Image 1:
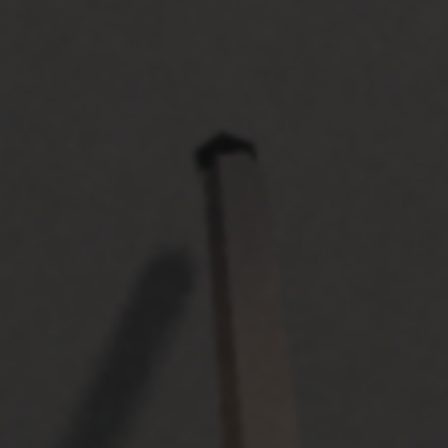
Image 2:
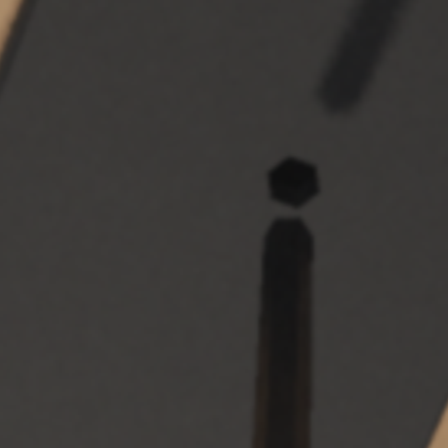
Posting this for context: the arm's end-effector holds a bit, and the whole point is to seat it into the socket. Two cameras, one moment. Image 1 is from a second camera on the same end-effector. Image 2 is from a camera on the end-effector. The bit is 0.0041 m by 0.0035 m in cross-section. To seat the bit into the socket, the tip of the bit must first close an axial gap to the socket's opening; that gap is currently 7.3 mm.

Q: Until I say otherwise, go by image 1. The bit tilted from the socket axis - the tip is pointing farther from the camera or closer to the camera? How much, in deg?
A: farther, 1.4 degrees
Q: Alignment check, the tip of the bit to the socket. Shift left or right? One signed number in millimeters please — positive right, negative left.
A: -0.5
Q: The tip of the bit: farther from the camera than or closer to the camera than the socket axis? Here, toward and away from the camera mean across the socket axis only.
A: closer
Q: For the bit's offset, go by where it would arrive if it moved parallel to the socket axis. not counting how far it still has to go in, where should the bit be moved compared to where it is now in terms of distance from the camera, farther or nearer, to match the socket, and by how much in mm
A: farther, 1.8 mm
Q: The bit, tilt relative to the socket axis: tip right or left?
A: left
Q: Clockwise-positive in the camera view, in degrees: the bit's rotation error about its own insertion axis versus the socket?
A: -23.3°
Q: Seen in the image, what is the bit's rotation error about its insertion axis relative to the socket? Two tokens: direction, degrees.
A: anticlockwise 23.3
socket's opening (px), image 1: (226, 164)
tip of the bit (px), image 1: (234, 177)
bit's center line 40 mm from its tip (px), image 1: (258, 426)
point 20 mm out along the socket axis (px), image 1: (227, 279)
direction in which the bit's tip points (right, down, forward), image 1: [-0.01, -0.28, 0.96]
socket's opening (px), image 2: (293, 182)
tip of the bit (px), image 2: (288, 235)
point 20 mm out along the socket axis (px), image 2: (297, 275)
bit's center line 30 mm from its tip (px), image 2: (282, 402)
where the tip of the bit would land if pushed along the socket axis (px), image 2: (287, 203)
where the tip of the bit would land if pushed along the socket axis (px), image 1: (233, 138)
